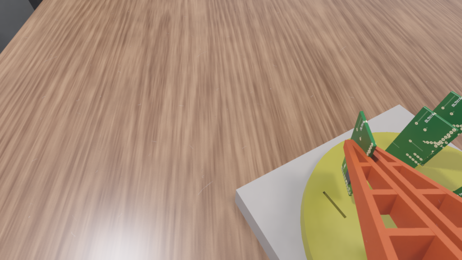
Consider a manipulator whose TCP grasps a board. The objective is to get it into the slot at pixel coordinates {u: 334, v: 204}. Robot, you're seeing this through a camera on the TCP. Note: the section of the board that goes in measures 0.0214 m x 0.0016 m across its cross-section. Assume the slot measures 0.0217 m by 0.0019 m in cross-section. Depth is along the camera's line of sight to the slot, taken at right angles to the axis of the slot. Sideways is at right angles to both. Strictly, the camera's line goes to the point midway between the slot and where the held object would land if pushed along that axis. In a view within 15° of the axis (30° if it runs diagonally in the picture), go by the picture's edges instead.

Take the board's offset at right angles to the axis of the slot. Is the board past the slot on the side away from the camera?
Yes
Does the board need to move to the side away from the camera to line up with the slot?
No
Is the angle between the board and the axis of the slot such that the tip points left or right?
Right
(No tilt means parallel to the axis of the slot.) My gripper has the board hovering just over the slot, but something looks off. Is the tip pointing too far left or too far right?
Too far right.
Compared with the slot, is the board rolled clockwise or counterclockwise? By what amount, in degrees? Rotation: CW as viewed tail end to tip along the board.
29° clockwise
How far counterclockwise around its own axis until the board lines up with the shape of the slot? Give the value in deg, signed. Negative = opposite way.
29
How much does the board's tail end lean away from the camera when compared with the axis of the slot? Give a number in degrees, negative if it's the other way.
-12
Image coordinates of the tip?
(345, 181)
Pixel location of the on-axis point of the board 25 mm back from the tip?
(352, 165)
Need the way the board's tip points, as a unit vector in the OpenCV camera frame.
[0.20, 0.55, 0.81]
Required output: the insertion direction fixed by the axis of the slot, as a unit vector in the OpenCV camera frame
[-0.02, 0.62, 0.79]
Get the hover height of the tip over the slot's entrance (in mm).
9.4
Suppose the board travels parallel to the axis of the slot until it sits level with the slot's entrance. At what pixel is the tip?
(341, 187)
